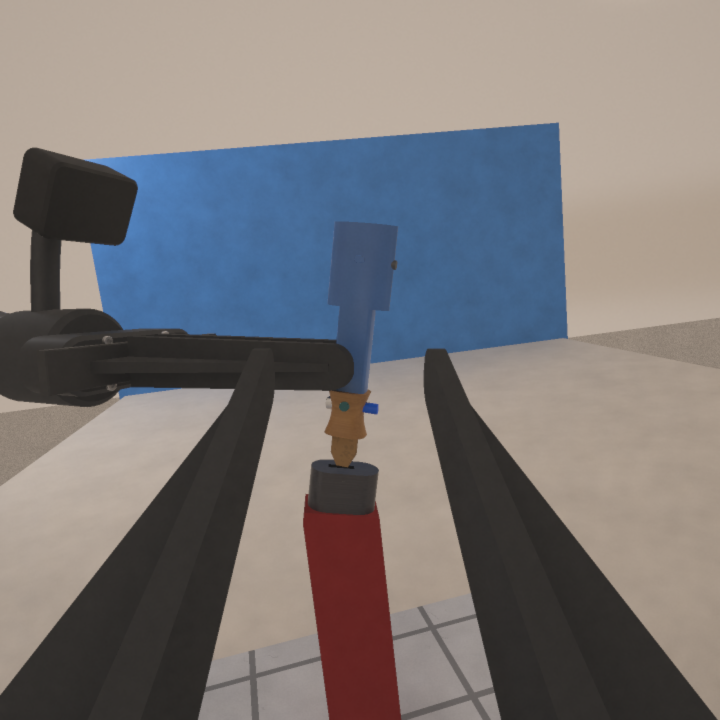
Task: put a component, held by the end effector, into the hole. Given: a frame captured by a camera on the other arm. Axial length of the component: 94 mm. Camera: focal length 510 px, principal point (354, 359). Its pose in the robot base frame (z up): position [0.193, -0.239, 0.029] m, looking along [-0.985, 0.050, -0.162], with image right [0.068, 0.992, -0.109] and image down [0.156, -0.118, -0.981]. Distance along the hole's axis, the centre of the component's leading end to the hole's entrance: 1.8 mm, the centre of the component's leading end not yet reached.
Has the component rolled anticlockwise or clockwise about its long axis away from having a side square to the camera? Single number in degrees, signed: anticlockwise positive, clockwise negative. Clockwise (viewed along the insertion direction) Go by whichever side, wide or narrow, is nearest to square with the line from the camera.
-14
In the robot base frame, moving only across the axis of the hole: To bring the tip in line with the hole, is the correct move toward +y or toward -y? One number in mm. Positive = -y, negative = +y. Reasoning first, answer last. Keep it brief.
Move to the right ≈ -0.4 mm, along [0.08, 0.97, -0.21]
Move further from the camera ≈ 3.8 mm, along [-1.00, 0.08, -0.01]
y: -0.4 × 0.97 + 3.8 × 0.08 = -0.1 mm
So: 0.1
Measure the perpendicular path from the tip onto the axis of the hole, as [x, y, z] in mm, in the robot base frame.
[-3.8, -0.1, 0.0]
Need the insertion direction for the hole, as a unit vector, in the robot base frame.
[0.00, -0.21, -0.98]
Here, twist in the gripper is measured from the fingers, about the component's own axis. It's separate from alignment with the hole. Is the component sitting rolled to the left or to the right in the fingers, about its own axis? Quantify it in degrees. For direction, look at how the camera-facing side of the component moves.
Right, 11 degrees
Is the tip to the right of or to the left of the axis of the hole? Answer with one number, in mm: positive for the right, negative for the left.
0.4
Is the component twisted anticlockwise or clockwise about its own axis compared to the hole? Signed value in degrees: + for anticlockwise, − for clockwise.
-18
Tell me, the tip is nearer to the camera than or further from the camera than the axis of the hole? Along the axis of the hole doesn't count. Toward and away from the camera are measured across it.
Nearer
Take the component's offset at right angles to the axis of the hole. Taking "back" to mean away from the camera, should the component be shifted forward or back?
back
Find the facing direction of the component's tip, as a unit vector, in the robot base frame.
[-0.01, -0.20, -0.98]
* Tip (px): (342, 465)
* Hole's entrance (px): (341, 466)
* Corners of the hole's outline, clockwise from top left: (328, 464), (353, 466), (354, 469), (328, 467)
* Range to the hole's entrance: 21.2 cm
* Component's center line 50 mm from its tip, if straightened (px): (355, 341)
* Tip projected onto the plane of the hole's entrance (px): (341, 470)
